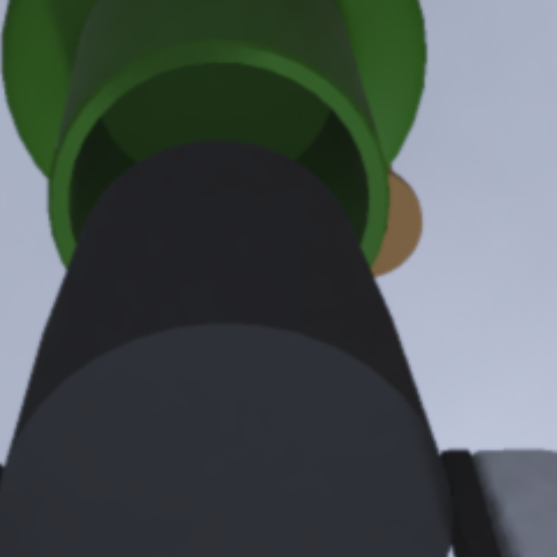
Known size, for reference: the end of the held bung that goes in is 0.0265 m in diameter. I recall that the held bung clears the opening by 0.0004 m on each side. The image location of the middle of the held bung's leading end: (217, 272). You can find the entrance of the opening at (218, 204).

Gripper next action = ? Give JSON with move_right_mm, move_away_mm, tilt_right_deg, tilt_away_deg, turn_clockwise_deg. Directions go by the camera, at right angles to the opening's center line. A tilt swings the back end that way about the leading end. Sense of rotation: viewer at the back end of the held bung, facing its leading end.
{"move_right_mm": 0.3, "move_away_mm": 0.2, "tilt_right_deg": 0, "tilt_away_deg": 0, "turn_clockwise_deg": 0}

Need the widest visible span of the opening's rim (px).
300 px

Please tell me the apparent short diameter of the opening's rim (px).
275 px

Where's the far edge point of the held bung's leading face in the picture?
(221, 398)

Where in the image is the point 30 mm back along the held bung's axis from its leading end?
(223, 498)

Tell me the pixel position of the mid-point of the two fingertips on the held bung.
(222, 480)

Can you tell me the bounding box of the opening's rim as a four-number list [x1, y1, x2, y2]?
[68, 62, 367, 338]

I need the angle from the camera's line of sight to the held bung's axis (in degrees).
28°

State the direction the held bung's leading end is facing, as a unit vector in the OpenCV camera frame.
[-0.01, -0.26, 0.97]

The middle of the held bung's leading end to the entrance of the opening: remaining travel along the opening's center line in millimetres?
13.3 mm

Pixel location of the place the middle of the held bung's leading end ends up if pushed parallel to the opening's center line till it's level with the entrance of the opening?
(215, 202)

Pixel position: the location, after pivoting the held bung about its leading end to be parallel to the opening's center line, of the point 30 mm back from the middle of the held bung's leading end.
(223, 498)

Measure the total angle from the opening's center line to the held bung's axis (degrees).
0°
